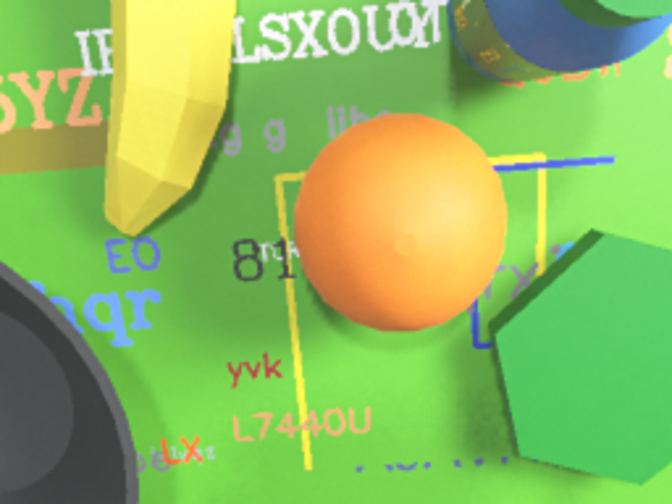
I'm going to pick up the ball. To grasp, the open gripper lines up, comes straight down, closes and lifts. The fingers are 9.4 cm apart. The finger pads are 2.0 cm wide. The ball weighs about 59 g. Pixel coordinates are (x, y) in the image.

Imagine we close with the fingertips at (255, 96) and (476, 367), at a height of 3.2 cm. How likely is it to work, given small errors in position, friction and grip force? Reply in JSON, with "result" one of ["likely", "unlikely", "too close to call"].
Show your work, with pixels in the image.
Way in: clear.
The fingers overlap it by 2.5 cm from their tips.
Width at the pads: 5.6 cm
Once gripped, the pads press on it about 10° from head-on.
Weight: about 59 g
Center of mass: (399, 226), 0.7 cm horizontally from the middle of where it's gripped
The pads can hold that.
Answer: {"result": "likely"}
